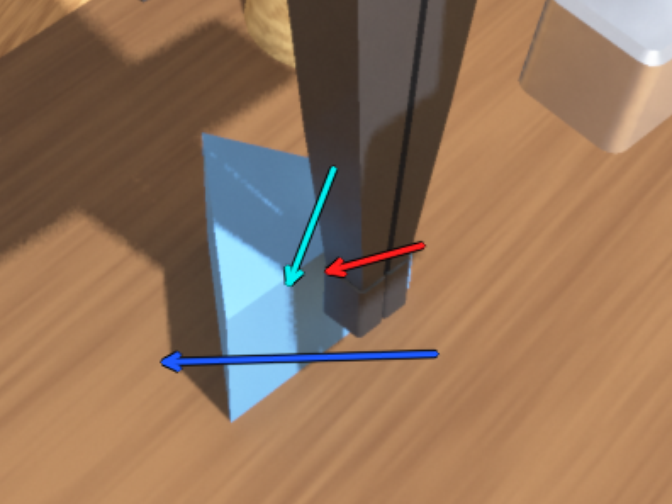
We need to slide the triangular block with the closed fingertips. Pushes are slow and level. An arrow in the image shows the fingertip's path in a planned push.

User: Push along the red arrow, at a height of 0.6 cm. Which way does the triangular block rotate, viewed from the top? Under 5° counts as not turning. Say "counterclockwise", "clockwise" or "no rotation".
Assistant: clockwise
